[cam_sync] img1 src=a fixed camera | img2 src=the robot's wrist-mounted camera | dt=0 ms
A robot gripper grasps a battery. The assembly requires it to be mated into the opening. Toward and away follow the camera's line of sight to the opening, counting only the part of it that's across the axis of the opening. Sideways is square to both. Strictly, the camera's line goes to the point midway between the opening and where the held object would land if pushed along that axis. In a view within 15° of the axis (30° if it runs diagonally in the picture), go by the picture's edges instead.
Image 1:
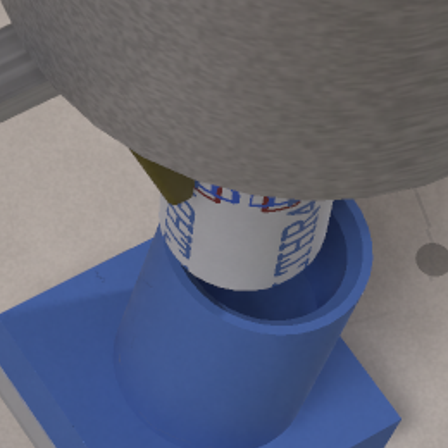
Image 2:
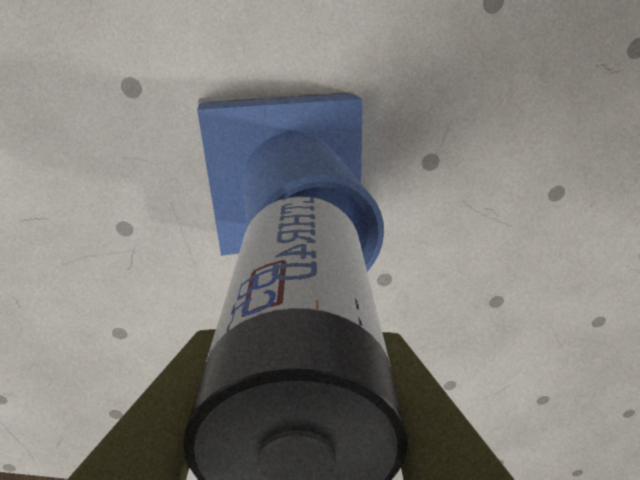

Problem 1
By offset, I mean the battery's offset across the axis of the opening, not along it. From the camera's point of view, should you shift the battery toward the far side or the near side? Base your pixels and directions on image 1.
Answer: The far side

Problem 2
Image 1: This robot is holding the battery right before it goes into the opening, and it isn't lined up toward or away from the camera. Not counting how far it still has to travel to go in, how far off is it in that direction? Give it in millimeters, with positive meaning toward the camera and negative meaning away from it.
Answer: +3.1 mm

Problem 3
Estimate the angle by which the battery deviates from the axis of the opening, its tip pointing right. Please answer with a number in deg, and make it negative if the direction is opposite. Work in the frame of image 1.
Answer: 6

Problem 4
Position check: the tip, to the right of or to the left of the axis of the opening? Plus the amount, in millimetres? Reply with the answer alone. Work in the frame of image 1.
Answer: 5.1 mm left

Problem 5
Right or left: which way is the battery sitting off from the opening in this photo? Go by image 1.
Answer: left

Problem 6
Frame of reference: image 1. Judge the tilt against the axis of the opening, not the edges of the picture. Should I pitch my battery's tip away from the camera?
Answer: No.

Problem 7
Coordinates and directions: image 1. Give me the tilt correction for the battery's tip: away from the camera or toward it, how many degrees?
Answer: Toward the camera, 8°

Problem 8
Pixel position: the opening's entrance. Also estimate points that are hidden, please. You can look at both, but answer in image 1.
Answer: (268, 239)

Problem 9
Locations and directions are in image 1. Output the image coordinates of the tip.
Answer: (243, 215)

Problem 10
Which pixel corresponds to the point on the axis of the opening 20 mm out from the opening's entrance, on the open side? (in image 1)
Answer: (298, 173)

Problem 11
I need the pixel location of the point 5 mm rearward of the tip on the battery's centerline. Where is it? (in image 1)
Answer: (245, 200)

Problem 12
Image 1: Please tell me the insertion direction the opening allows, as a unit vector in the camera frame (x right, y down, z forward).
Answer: [-0.17, 0.52, 0.84]

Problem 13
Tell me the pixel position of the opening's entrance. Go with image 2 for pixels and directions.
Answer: (318, 241)

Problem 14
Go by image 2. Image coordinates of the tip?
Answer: (301, 250)

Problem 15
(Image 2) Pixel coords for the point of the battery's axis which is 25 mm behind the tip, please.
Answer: (300, 320)

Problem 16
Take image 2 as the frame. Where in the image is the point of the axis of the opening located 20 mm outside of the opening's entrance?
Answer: (337, 286)

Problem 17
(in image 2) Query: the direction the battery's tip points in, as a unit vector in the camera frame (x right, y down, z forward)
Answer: [-0.03, -0.45, 0.89]

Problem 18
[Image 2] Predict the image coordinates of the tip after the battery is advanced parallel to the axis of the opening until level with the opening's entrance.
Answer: (296, 234)

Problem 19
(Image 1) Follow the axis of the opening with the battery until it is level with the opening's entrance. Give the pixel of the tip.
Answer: (231, 241)

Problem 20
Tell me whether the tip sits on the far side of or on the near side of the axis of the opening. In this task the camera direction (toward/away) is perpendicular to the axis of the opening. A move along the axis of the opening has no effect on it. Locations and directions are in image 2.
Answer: near side

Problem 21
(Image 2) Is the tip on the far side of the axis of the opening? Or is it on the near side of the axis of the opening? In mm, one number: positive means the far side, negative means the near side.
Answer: -3.9
